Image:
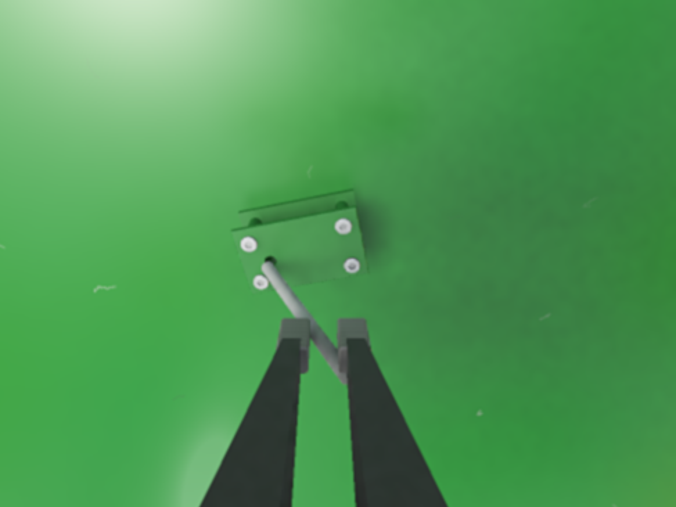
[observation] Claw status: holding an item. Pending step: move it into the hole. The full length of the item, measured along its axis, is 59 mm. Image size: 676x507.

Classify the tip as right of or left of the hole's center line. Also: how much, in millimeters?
0.7 mm left
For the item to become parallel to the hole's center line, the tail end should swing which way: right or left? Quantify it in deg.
26° left
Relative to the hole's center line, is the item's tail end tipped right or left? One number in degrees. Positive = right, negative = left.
26
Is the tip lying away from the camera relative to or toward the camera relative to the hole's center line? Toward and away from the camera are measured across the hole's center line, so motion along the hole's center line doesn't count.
away
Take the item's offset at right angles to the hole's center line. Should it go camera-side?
Yes.
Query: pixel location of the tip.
(267, 267)
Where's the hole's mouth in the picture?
(270, 261)
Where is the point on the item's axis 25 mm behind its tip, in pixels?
(294, 304)
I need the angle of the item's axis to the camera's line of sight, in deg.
36
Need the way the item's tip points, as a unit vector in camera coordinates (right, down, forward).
[-0.45, -0.38, 0.81]
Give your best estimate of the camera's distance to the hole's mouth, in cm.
16.6 cm
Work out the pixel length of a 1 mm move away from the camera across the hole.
2.4
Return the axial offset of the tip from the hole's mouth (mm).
2.0
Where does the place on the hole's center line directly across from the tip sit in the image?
(269, 264)
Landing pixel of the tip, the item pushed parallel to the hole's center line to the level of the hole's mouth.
(267, 264)
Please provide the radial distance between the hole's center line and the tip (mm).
1.6
